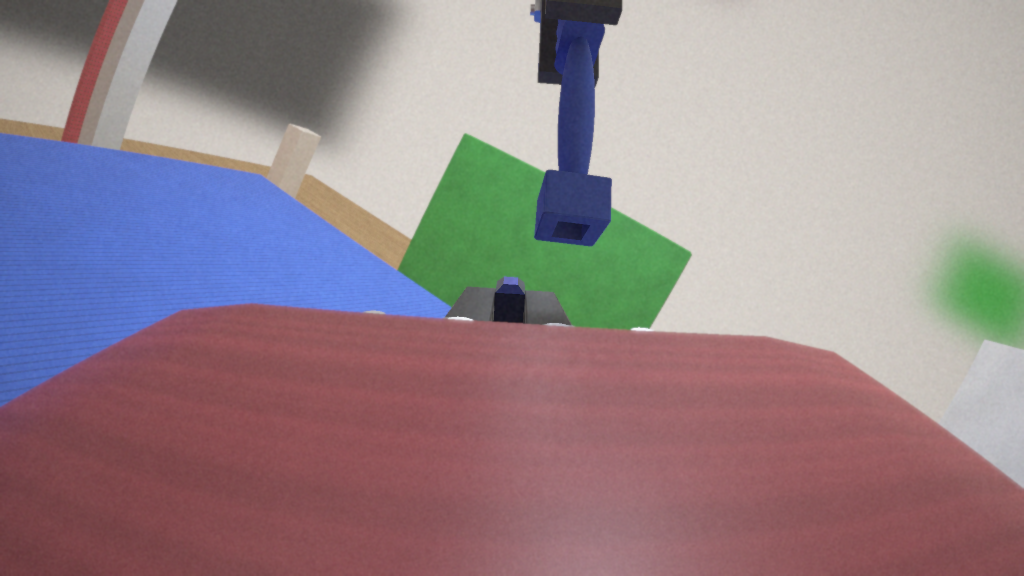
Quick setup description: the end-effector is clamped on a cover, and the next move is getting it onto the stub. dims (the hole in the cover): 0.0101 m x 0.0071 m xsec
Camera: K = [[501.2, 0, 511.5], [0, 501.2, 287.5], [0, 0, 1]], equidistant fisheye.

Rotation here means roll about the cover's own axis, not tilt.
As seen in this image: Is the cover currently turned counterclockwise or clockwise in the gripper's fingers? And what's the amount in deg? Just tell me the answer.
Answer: 3° clockwise
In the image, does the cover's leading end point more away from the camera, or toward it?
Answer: toward
